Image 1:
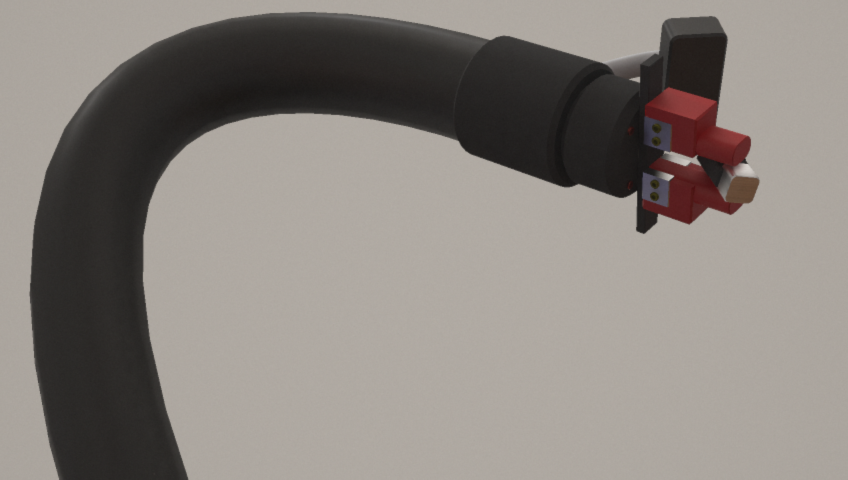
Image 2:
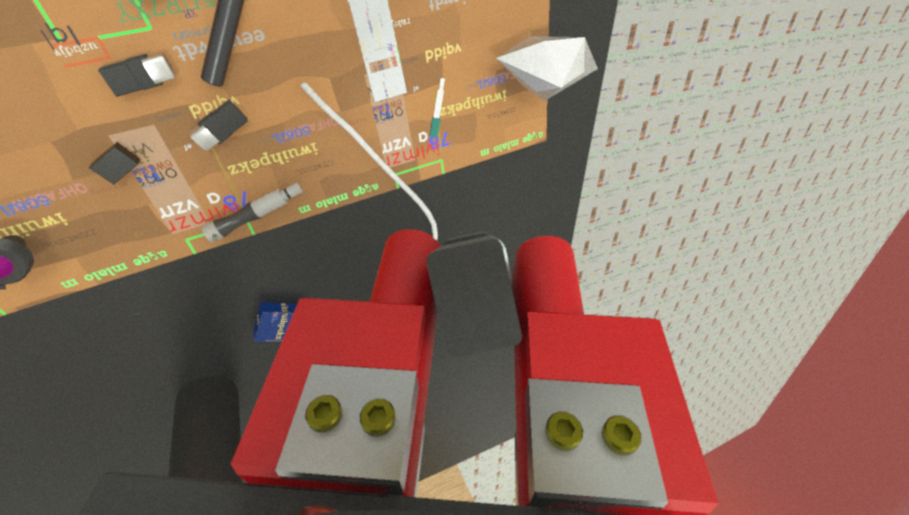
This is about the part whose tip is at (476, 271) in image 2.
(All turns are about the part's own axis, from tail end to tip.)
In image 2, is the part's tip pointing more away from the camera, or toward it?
Away

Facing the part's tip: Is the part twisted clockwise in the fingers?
Yes
